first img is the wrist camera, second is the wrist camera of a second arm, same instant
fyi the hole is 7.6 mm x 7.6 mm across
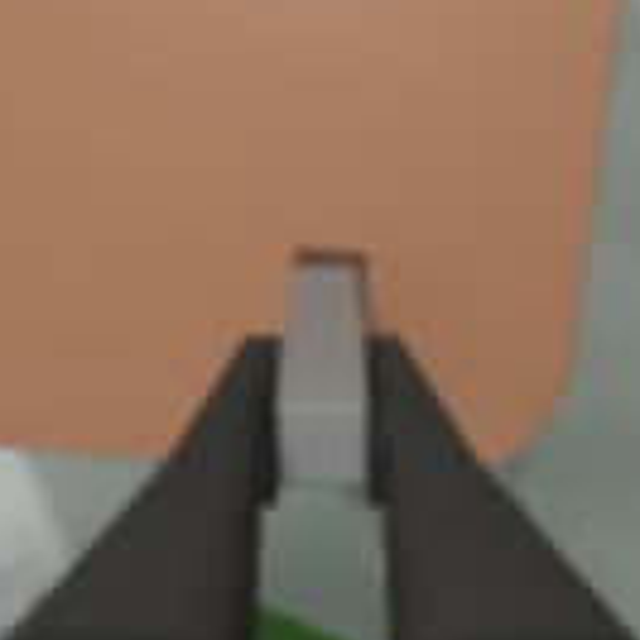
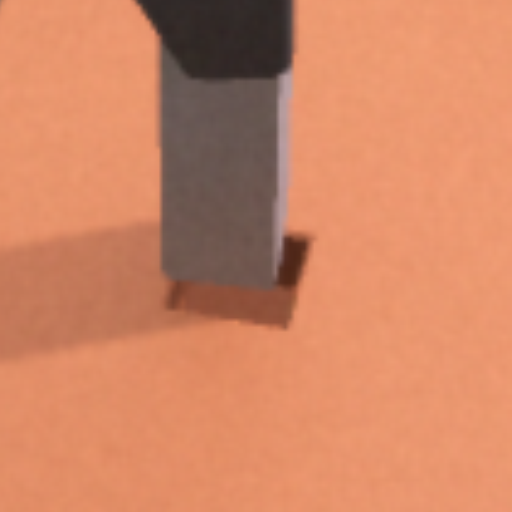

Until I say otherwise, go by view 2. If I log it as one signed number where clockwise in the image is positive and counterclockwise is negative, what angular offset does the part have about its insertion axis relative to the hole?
-5°

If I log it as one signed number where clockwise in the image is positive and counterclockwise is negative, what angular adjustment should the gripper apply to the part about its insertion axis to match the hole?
5°

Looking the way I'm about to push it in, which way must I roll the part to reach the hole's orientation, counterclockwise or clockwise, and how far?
Clockwise, 5°.

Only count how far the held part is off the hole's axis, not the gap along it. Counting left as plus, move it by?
-1 mm

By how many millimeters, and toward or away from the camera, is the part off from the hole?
1 mm away from the camera.

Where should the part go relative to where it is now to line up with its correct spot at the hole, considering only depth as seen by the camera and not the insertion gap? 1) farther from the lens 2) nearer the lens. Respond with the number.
2

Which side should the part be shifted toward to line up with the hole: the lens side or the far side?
the lens side
